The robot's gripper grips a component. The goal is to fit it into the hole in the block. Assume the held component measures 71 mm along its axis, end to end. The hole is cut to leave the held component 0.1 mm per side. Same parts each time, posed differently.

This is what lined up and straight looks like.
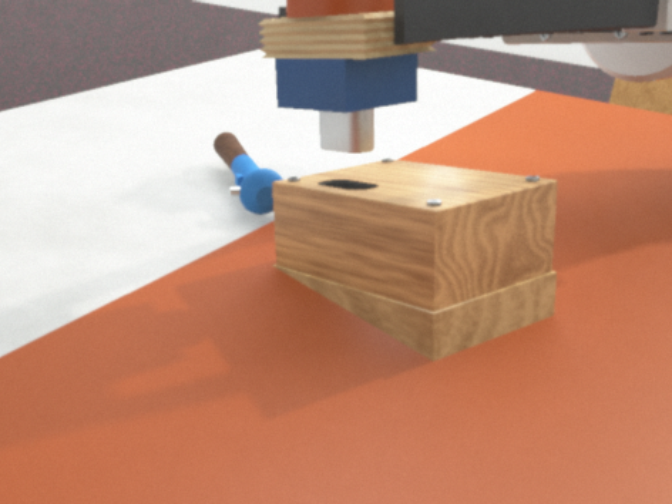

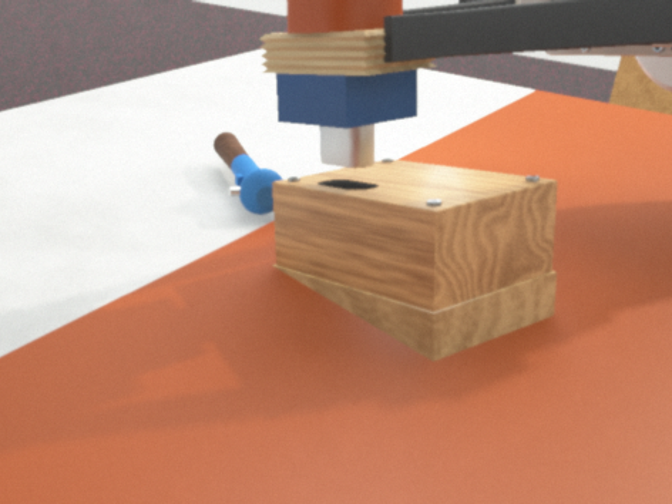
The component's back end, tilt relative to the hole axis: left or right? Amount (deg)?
right, 0.2°
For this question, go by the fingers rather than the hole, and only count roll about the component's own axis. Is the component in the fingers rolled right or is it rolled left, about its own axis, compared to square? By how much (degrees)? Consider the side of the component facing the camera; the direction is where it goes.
right, 8.4°
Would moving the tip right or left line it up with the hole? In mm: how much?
0.0 mm
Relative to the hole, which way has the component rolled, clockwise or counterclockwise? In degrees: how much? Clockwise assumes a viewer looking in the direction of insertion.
0.0°

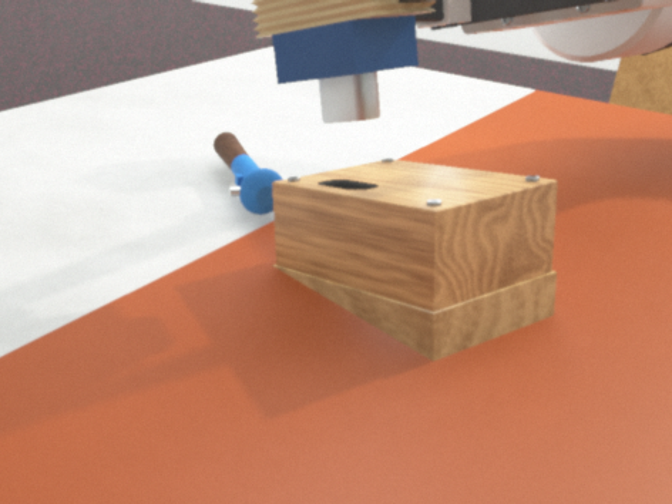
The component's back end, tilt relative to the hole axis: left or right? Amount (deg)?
left, 4.1°
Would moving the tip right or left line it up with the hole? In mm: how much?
left, 1.6 mm
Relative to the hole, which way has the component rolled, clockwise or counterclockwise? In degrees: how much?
counterclockwise, 7.5°

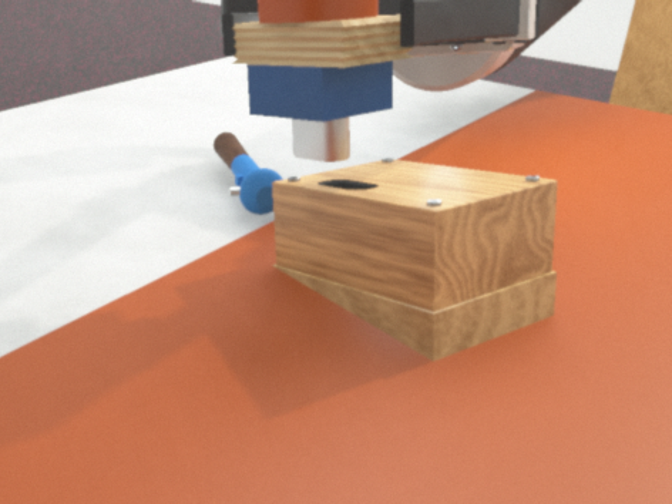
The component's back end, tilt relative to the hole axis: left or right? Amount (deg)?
right, 0.4°
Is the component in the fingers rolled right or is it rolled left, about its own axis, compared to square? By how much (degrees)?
left, 25.8°
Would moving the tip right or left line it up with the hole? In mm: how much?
right, 8.5 mm
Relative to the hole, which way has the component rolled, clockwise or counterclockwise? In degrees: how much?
counterclockwise, 3.9°

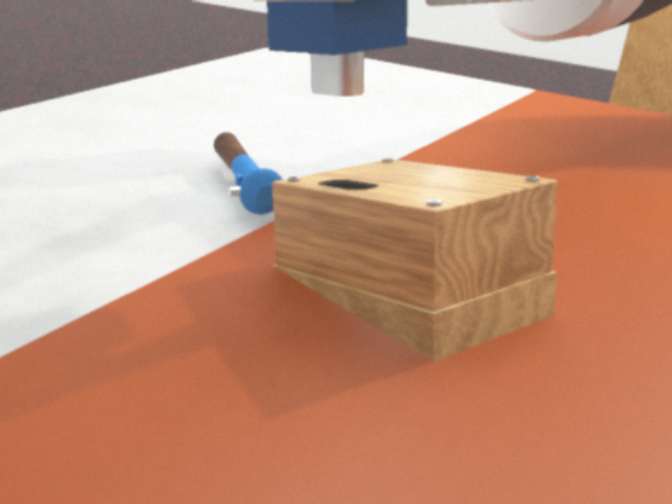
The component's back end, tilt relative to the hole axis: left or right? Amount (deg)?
right, 0.5°
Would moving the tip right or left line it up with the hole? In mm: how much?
right, 2.7 mm
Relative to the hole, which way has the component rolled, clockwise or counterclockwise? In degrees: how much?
clockwise, 1.2°

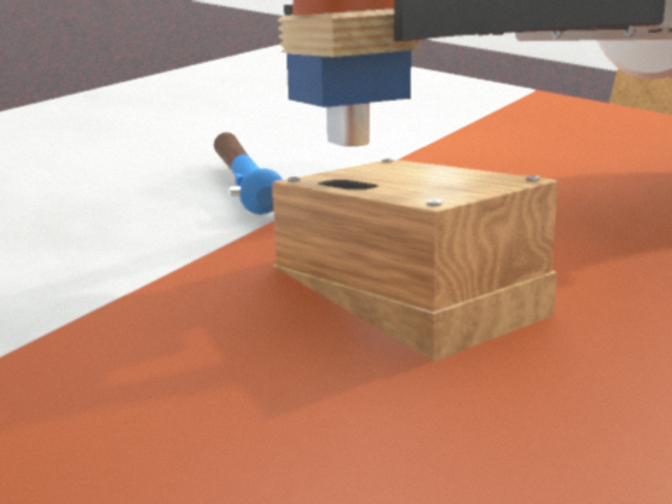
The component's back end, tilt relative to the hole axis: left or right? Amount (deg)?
0.0°
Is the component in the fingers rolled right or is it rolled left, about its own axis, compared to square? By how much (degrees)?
left, 16.5°
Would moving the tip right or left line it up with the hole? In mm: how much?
left, 0.4 mm
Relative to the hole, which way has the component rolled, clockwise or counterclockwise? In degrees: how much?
clockwise, 19.6°

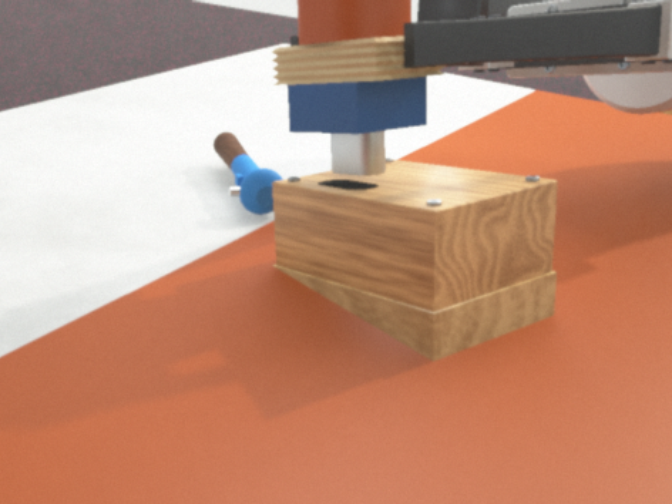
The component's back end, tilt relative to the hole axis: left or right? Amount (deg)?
left, 0.5°
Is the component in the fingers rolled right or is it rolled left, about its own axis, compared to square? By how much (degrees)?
0.0°
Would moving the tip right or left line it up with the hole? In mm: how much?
left, 3.6 mm
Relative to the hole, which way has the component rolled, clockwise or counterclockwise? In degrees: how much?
0.0°
